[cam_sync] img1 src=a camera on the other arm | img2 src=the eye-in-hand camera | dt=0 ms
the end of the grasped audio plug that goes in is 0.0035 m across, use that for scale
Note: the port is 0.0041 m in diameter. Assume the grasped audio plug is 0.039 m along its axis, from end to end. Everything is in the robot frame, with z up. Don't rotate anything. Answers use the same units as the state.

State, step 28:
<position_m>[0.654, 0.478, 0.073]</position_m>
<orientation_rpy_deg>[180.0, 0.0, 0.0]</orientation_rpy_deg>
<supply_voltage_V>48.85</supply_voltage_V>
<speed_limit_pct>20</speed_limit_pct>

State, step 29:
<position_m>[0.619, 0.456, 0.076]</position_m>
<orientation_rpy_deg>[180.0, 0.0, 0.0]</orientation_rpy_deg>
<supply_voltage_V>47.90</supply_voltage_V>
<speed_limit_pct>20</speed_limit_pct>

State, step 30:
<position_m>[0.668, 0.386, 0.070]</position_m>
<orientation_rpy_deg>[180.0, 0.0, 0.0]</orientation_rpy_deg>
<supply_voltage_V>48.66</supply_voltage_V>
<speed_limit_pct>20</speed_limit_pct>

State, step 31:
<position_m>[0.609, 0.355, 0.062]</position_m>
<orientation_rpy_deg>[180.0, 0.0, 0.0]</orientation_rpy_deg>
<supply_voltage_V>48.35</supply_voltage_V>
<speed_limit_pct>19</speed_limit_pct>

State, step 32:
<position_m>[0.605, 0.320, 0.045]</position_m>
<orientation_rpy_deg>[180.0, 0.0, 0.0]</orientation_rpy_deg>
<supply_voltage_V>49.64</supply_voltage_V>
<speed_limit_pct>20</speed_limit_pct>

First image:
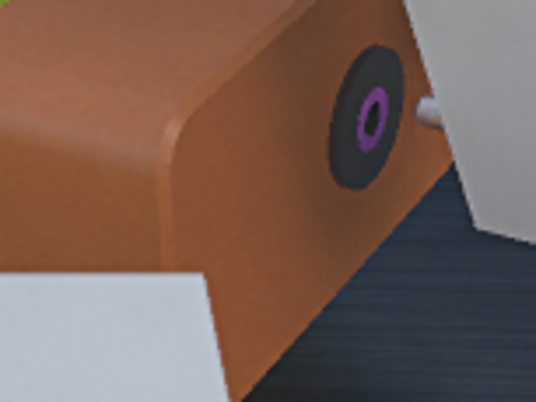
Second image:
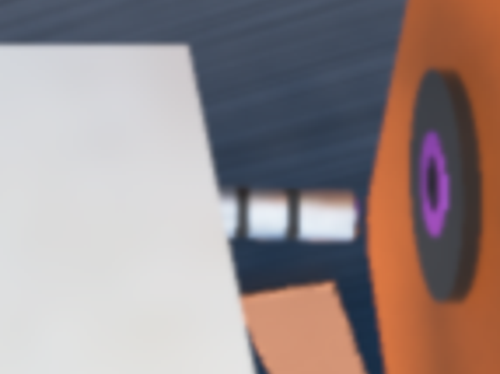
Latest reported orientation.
[180.0, 0.0, 0.0]
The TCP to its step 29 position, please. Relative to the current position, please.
[0.014, 0.136, 0.031]
